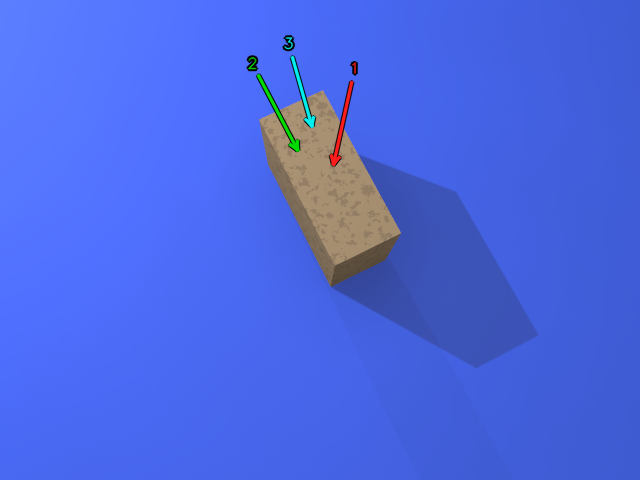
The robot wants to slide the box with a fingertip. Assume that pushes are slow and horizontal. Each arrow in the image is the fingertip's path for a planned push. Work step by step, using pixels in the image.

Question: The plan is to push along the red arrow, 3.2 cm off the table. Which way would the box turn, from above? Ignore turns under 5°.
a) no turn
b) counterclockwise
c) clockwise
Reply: Center of mass: (327, 195)
Path: (351, 82) to (333, 164)
The line of the push goes through the center of mass.
The fingertip meets that side 51° from head-on, so it slides along it, and the force ends up right of the center of mass.
That turns it counterclockwise.
Answer: b
